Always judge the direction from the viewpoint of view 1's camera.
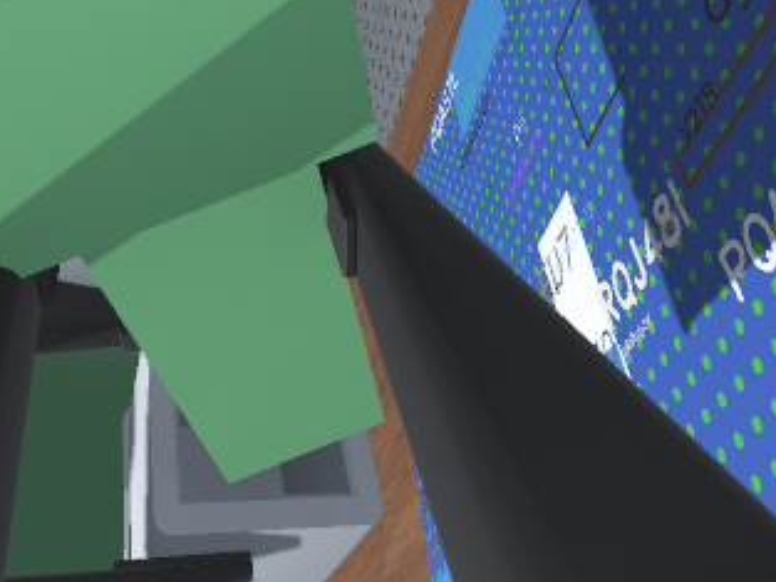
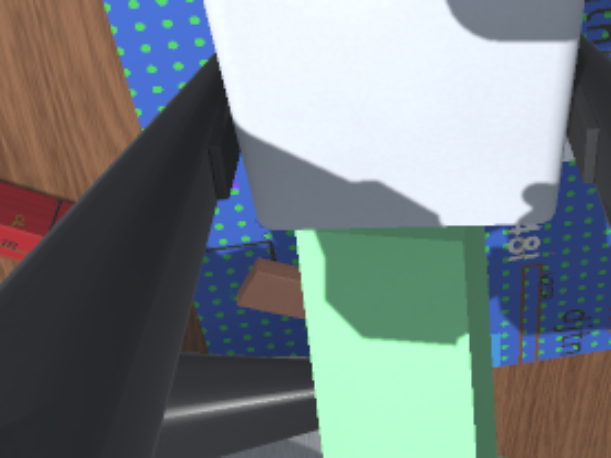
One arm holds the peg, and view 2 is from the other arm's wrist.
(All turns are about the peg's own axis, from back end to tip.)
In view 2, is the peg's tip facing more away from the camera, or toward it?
Toward
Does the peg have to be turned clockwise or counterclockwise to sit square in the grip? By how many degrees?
Clockwise, 11°
